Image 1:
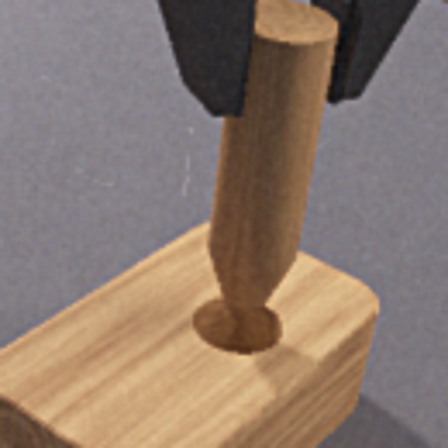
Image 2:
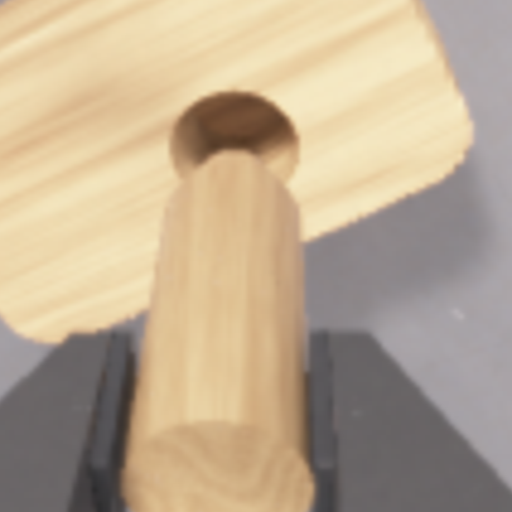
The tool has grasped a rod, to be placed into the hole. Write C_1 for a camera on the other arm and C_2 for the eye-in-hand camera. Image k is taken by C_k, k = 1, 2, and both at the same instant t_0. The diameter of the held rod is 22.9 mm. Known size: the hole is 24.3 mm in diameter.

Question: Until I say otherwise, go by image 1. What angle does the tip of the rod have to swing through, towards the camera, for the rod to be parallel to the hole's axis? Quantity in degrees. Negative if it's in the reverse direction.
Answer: 0
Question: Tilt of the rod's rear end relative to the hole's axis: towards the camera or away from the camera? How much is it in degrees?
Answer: 0°
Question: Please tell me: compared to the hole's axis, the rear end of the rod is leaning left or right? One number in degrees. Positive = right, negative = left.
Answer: 0
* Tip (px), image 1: [245, 292]
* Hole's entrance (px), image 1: [237, 324]
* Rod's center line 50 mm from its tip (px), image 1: [271, 122]
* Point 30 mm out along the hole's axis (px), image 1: [252, 230]
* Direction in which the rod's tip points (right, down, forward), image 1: [-0.12, 0.82, 0.56]
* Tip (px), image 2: [234, 183]
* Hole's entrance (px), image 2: [234, 149]
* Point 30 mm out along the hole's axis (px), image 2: [229, 236]
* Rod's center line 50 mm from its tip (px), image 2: [224, 359]
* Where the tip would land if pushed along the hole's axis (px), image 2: [236, 153]
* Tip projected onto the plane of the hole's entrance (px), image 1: [240, 326]
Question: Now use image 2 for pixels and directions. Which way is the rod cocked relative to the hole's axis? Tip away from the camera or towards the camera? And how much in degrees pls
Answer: 0°
